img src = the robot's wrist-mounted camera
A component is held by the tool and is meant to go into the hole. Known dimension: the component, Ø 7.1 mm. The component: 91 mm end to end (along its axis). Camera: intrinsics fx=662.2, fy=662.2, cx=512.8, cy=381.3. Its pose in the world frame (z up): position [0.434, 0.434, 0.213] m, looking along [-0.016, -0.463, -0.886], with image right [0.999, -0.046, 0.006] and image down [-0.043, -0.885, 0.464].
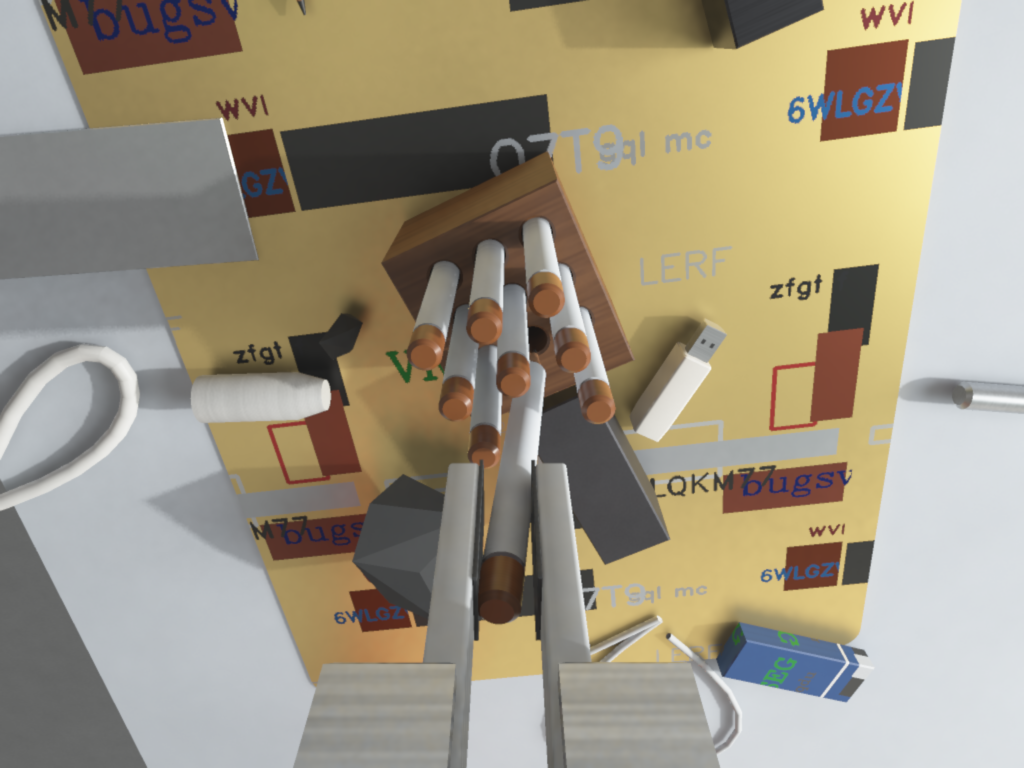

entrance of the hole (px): [532, 340]
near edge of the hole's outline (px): [531, 327]
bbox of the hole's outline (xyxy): [518, 327, 547, 354]
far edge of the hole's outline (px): [533, 354]
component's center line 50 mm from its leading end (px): [519, 455]
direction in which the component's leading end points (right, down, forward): [0.09, -0.47, 0.88]
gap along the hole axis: 6.8 mm
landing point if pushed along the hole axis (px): [533, 340]
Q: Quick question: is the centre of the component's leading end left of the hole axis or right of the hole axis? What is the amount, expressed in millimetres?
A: right, 0.3 mm
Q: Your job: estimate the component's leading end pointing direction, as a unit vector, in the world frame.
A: [0.10, 0.00, -1.00]
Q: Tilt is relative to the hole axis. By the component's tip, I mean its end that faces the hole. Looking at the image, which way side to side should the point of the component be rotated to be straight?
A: Left
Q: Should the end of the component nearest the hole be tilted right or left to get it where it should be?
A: left
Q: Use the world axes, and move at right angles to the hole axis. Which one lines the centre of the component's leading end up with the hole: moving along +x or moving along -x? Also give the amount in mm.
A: -x, 0.3 mm
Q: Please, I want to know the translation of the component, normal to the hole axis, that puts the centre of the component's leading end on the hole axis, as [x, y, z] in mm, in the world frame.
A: [-0.3, -0.2, 0.0]
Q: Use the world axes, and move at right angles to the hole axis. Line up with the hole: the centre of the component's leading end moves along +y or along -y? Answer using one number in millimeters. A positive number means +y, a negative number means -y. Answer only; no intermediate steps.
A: -0.2
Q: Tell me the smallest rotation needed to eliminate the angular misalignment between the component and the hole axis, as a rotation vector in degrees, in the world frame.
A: [0, 6, 0]
